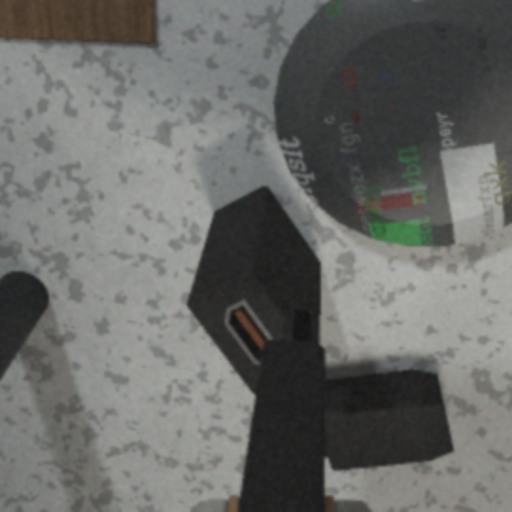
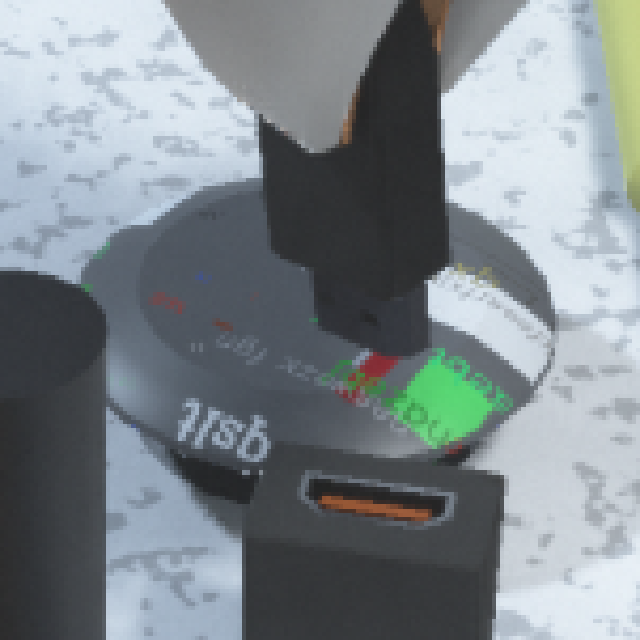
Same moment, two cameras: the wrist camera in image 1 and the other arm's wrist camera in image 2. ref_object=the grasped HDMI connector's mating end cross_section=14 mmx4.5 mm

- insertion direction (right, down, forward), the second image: [0.03, 0.76, 0.65]
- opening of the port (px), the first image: (253, 337)
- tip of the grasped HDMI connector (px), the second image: (366, 334)
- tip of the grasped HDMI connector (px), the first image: (296, 348)
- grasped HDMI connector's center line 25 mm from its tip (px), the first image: (285, 503)
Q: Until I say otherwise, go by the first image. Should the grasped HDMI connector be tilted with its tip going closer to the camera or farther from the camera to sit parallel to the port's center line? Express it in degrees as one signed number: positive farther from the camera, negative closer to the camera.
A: -8
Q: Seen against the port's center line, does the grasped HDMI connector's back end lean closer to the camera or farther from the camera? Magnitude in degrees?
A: closer, 8°
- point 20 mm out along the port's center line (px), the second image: (381, 346)
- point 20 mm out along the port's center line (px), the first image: (236, 447)
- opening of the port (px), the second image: (375, 502)
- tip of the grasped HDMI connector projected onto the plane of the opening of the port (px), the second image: (363, 418)
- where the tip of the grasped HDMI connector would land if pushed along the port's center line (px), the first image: (300, 295)
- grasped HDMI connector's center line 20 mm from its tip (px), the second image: (351, 163)
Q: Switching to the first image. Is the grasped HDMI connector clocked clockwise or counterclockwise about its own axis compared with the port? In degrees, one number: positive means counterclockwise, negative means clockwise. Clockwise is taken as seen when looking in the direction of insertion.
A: -33
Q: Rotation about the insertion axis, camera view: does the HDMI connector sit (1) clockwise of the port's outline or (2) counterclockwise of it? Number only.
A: 1
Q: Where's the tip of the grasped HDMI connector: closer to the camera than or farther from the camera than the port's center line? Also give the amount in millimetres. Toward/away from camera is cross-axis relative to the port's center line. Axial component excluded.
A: closer, 10.8 mm
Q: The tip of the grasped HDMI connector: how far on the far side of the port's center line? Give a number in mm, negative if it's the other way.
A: -10.8
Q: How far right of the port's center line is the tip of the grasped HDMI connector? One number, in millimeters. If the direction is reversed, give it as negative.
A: 8.0
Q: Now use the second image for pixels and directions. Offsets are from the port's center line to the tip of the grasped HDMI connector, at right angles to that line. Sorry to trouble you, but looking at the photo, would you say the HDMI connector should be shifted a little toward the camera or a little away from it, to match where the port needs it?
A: toward
